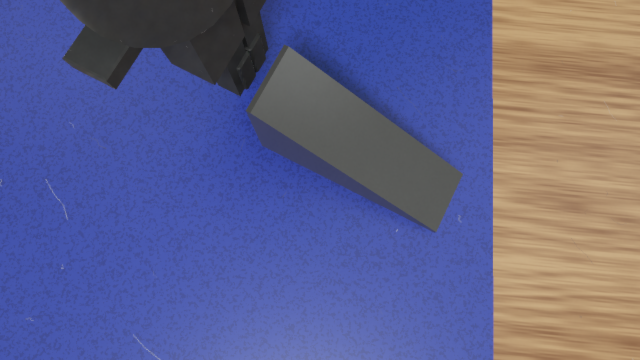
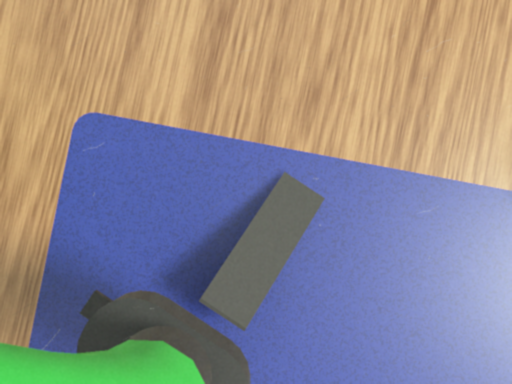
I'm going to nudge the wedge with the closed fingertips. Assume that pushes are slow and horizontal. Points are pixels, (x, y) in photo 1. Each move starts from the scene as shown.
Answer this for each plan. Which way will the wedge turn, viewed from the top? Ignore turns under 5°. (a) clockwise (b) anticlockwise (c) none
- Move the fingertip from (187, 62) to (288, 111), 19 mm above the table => c
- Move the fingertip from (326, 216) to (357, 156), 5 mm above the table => b
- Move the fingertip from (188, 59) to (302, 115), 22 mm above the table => c
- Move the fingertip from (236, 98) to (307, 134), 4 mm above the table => c
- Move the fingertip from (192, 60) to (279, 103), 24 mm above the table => c
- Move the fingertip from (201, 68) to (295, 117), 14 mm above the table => c
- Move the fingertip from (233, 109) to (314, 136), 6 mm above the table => c
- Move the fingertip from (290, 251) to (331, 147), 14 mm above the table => c
